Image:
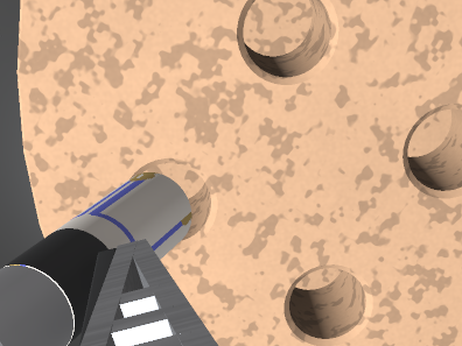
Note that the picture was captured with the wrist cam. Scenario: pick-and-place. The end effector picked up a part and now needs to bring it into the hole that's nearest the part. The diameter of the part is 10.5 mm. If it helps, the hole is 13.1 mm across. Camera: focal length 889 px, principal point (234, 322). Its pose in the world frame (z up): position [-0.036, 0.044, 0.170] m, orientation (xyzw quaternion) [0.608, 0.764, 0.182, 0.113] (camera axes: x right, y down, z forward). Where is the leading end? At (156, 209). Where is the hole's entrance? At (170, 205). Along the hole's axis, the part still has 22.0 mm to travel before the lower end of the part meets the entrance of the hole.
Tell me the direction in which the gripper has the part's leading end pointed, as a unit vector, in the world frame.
[-0.13, 0.36, -0.92]
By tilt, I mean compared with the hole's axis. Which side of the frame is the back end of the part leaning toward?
Left
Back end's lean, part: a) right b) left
b
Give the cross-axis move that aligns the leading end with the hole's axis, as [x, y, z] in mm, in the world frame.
[5.7, 2.7, 0.0]
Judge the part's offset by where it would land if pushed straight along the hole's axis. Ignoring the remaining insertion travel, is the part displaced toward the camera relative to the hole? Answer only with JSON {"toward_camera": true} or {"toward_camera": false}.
{"toward_camera": true}
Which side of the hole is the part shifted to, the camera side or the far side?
The camera side, 6 mm.
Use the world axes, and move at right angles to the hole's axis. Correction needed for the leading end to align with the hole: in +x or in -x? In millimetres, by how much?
6 mm +x
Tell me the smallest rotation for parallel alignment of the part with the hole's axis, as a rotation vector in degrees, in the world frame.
[-21, -8, 0]
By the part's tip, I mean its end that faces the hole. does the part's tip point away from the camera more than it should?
no
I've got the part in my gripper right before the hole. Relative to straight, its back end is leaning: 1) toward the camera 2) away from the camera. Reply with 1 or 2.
2
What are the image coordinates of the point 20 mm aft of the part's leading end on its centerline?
(85, 266)
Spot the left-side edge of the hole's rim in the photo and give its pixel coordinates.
(128, 201)
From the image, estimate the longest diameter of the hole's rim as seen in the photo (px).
83
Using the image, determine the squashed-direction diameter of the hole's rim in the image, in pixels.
79
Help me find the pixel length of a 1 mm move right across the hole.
6.3
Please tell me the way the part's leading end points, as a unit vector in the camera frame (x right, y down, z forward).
[0.33, -0.43, 0.84]
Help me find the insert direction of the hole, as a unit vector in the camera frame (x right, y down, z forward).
[-0.05, -0.42, 0.91]
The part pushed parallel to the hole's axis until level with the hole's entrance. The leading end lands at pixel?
(160, 167)
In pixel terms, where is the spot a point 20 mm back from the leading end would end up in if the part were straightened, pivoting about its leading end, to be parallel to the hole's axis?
(151, 262)
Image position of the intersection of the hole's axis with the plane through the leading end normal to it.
(167, 252)
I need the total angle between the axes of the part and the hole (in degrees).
22
